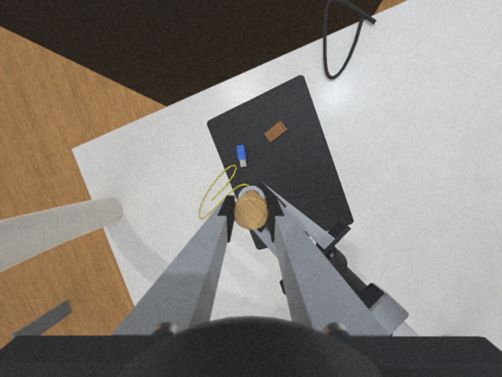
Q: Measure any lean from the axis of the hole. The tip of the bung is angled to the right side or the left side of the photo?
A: It is angled to the left side.
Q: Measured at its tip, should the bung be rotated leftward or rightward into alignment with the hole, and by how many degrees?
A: Rightward, 3°
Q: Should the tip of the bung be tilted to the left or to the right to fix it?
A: The tip should be tilted to the right.
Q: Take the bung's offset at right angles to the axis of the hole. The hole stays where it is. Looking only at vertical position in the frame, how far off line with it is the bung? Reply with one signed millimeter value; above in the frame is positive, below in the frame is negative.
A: +2 mm
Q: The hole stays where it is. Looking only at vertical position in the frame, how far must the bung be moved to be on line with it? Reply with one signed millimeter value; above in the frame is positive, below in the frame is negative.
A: -2 mm
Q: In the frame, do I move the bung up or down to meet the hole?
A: down
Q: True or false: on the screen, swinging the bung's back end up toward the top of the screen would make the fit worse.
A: False
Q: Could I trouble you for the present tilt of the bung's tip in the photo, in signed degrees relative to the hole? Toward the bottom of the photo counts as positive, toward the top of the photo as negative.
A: -17°
